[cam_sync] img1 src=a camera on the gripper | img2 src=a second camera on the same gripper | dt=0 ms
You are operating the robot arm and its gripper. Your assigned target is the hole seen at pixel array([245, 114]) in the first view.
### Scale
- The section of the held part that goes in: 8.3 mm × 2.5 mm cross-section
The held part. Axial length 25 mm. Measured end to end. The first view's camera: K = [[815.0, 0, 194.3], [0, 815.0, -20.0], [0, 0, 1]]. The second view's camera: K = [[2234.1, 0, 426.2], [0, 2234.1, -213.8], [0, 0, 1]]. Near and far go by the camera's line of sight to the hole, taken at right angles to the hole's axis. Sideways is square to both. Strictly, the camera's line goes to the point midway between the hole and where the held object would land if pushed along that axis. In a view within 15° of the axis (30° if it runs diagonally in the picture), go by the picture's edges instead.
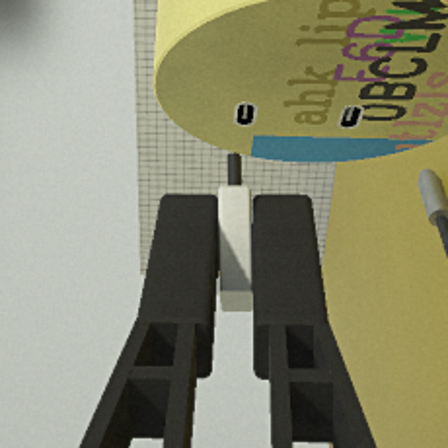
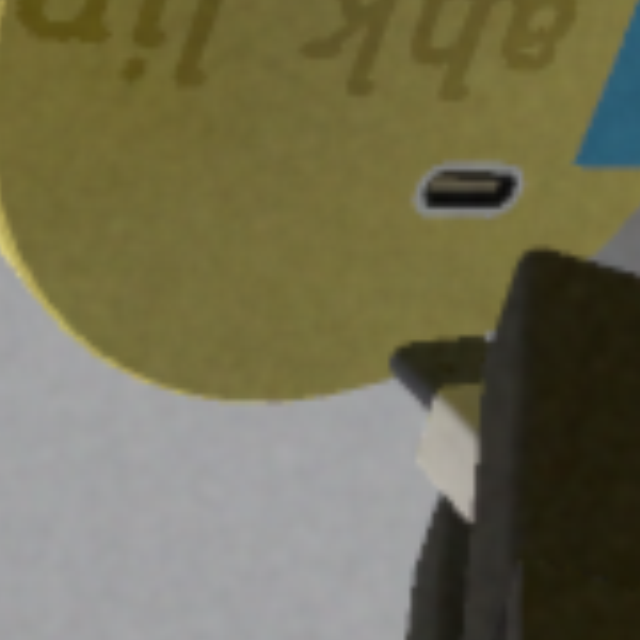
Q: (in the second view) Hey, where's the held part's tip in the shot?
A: (437, 352)
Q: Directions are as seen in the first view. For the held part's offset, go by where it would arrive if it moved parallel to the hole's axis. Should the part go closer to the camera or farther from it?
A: Farther
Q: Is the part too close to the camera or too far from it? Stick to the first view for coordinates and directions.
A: Too close
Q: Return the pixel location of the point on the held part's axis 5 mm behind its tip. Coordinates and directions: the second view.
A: (478, 395)
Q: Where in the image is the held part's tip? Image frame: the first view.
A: (234, 161)
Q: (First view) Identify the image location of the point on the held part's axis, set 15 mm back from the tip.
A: (235, 243)
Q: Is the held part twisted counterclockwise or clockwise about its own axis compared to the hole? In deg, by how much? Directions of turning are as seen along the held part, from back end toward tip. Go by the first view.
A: 4° counterclockwise
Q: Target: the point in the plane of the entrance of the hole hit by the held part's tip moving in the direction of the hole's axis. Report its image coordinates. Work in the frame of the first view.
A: (234, 81)
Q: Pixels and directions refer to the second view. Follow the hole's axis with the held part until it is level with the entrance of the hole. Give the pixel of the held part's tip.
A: (314, 222)
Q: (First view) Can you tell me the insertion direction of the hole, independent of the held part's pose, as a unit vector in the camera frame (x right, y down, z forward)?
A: [0.03, -0.80, 0.60]
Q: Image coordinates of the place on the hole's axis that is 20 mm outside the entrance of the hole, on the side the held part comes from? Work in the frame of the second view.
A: (628, 339)
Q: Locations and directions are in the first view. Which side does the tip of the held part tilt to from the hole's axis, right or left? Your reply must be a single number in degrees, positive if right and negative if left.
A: -1
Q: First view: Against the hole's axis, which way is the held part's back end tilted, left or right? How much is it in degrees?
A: 1° right
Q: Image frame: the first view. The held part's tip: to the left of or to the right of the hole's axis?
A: Left
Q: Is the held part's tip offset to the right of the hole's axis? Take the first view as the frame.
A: No
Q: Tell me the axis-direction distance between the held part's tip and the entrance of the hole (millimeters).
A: 17
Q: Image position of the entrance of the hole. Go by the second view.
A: (469, 189)
